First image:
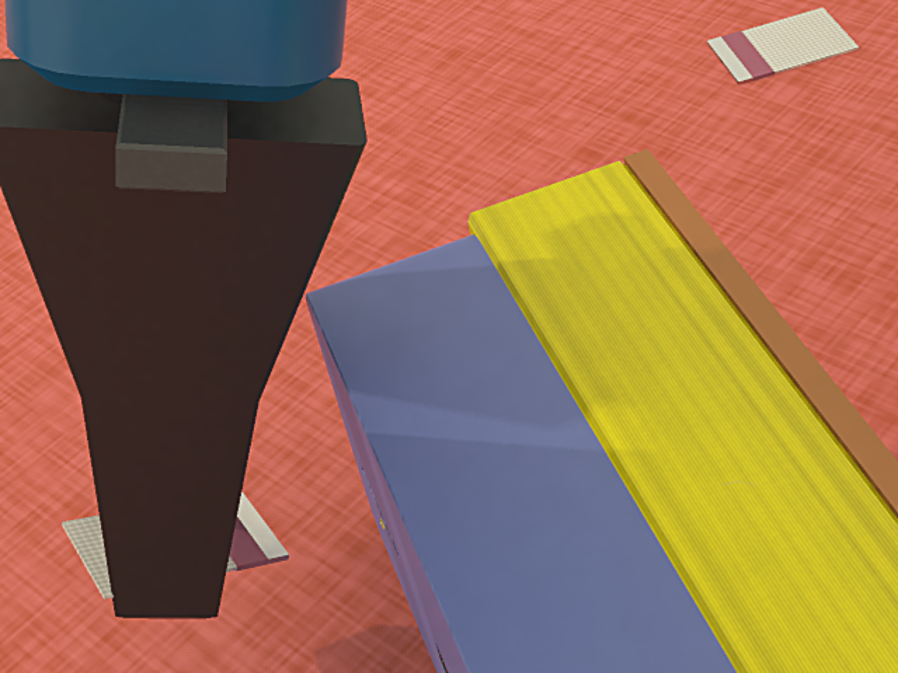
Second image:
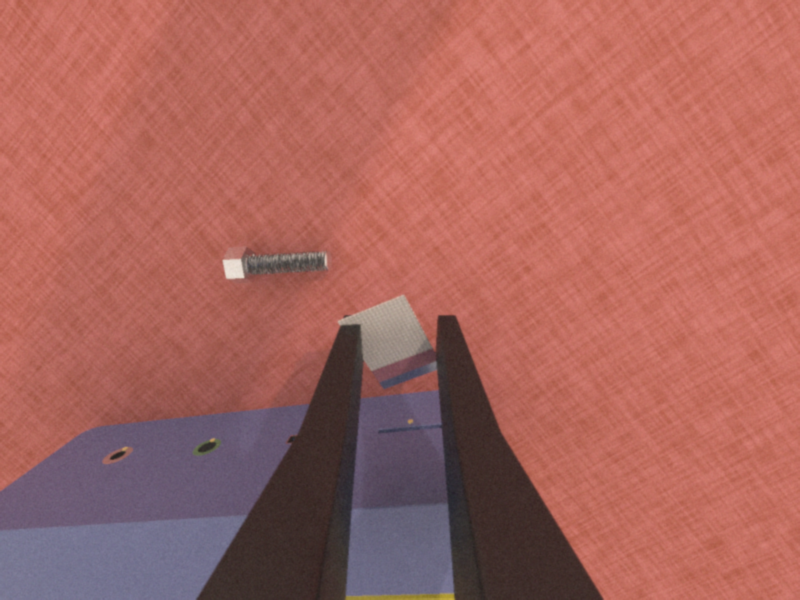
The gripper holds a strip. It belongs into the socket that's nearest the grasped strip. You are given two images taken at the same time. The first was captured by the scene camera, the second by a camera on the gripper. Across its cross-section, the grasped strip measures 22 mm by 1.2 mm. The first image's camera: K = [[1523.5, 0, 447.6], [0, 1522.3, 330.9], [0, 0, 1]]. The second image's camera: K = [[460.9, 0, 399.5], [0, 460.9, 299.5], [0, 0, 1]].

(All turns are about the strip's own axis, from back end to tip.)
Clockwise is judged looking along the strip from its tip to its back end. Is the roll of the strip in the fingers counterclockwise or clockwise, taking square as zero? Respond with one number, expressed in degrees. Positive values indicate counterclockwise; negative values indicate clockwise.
-5.9

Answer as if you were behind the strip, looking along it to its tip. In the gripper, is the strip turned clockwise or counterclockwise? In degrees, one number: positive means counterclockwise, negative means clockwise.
5.9

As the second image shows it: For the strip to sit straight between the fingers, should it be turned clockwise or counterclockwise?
Clockwise

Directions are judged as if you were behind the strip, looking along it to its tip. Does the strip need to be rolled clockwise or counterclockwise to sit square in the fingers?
Clockwise
